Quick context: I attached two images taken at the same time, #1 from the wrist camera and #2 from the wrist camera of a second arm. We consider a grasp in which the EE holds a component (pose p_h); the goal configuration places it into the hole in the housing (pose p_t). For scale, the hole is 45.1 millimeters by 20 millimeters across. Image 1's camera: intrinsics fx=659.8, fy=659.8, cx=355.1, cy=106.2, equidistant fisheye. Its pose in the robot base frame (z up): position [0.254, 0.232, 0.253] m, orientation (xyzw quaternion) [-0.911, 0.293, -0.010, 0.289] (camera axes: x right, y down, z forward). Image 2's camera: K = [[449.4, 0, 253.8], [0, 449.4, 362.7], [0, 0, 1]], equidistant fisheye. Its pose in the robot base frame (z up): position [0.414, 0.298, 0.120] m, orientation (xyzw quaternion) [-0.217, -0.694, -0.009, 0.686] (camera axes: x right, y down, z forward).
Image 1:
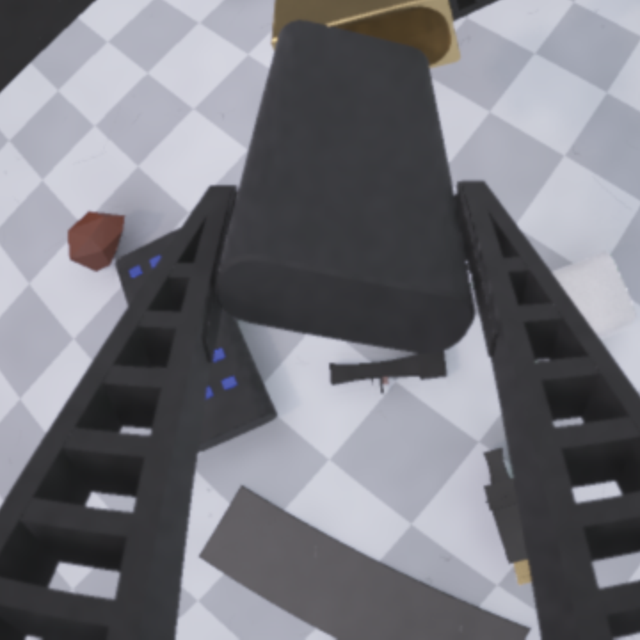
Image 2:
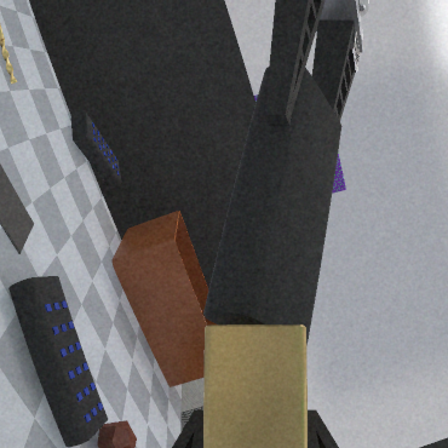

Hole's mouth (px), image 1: [367, 51]
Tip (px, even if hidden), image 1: [352, 58]
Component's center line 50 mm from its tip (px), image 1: [349, 170]
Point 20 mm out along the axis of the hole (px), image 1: [373, 99]
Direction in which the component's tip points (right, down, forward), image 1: [0.01, -0.50, 0.86]
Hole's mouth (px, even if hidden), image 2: [255, 344]
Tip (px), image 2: [258, 336]
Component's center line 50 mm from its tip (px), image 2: [288, 184]
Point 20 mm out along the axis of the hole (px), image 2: [255, 274]
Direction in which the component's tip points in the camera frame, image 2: [-0.19, 0.97, -0.14]
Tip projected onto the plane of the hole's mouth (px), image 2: [258, 346]
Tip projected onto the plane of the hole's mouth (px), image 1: [352, 52]
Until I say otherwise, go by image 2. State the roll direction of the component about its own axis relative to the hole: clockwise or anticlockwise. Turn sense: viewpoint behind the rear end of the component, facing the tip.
Clockwise
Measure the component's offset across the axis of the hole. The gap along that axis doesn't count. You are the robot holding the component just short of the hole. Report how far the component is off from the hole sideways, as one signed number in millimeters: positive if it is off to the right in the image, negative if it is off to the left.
+1.0 mm
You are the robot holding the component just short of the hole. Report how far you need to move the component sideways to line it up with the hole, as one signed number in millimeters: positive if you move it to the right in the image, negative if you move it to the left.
-1.0 mm
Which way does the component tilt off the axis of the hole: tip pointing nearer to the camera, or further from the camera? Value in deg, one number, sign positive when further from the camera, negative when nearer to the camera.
0
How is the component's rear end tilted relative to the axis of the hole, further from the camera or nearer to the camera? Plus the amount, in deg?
0°
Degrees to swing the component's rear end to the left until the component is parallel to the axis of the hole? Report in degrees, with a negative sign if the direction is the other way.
+11
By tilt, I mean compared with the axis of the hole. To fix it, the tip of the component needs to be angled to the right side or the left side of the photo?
It needs to be angled to the right side.
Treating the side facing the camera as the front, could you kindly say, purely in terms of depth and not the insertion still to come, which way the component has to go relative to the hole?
Toward the front
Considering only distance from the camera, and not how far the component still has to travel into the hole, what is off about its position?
It is too far from the camera
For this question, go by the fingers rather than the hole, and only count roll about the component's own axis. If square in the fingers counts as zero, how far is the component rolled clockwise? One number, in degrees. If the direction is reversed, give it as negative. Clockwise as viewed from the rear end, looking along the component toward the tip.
+15
